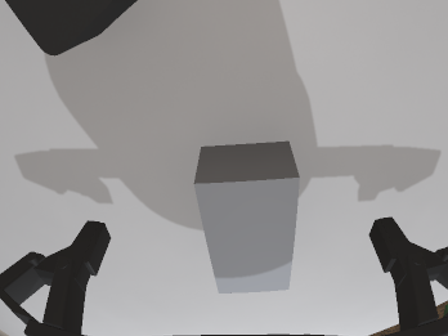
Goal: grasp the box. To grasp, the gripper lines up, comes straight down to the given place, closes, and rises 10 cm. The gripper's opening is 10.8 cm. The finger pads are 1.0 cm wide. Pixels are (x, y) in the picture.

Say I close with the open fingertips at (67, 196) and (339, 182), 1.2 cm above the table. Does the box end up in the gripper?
Yes
